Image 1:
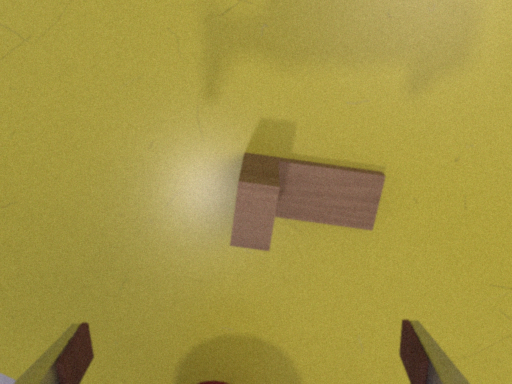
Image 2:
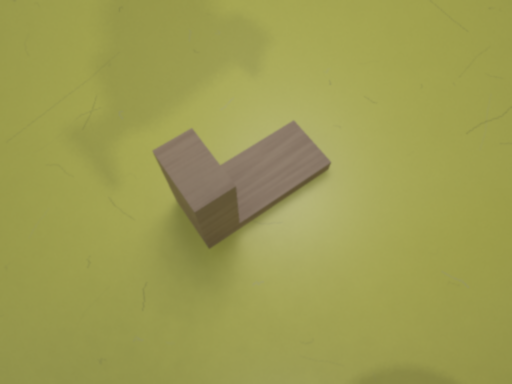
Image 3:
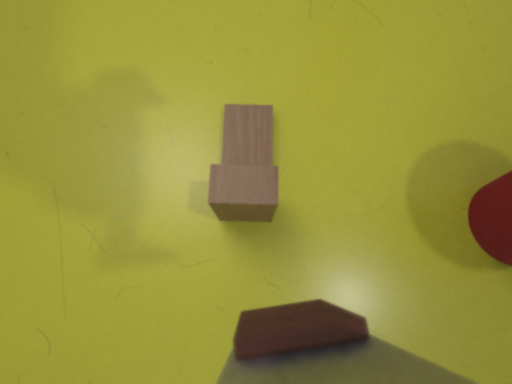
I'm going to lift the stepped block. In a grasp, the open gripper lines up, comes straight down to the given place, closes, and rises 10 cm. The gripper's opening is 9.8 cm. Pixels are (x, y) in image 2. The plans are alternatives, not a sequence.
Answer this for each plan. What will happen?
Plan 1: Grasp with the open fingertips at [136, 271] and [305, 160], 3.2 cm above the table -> It's held firmly, and lifts cleanly.
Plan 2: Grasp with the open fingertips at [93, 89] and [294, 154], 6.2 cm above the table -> The fingers miss it, and close on air.
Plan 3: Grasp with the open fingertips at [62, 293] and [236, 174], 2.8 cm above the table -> It's held firmly, and lifts cleanly.
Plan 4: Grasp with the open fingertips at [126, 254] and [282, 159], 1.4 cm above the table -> It's held firmly, and lifts cleanly.
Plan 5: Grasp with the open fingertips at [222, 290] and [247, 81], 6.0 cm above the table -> The fingers miss it, and close on air.
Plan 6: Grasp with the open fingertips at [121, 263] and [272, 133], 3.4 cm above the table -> It's held firmly, and lifts cleanly.
